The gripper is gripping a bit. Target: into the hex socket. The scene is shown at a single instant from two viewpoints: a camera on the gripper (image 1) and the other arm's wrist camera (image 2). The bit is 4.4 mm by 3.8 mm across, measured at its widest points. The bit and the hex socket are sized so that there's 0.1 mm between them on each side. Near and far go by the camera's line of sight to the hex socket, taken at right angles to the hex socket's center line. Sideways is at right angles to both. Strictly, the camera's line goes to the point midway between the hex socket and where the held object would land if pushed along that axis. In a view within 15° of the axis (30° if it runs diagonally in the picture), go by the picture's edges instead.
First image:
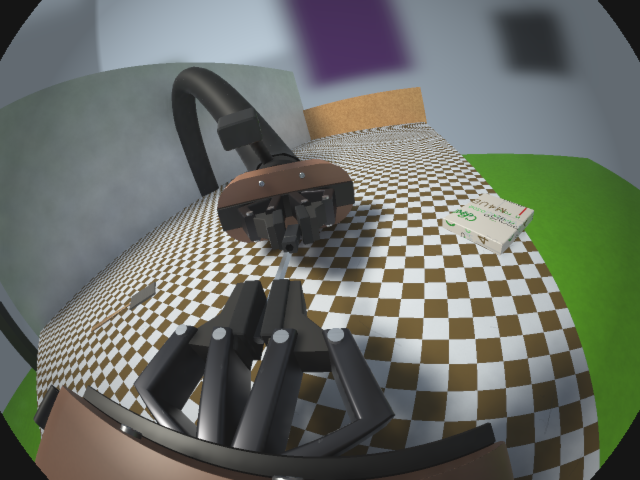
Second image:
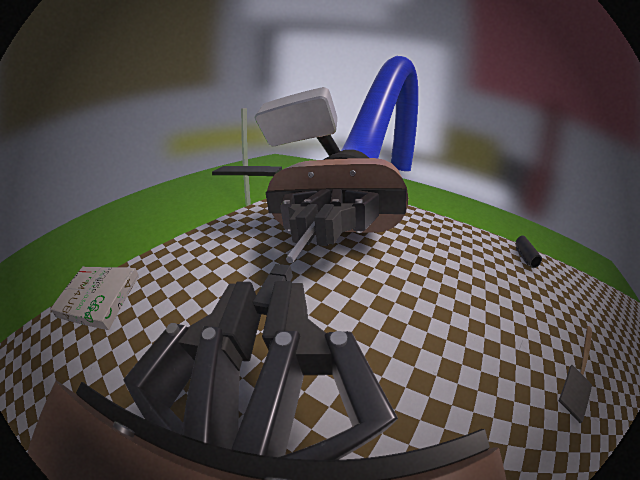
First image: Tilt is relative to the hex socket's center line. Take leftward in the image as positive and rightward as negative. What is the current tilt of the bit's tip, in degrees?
-3°

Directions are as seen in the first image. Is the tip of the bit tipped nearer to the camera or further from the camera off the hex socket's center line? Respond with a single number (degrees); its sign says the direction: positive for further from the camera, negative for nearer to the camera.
-4

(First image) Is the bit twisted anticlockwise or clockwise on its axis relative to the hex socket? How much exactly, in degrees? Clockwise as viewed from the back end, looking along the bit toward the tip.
Can't tell exactly from this view: probably between 3° clockwise and 25° anticlockwise. A closer look or another angle would help.
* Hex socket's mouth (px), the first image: (289, 247)
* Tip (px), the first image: (287, 255)
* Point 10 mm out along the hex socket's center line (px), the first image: (287, 257)
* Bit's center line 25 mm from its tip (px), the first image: (275, 289)
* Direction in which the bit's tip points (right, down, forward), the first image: [0.08, -0.48, 0.87]
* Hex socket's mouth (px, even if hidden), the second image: (283, 270)
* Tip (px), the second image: (289, 260)
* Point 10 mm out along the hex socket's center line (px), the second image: (291, 257)
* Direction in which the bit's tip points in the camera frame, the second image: [-0.30, 0.48, -0.82]
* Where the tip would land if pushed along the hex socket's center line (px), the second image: (284, 270)
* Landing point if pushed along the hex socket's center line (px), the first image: (289, 247)
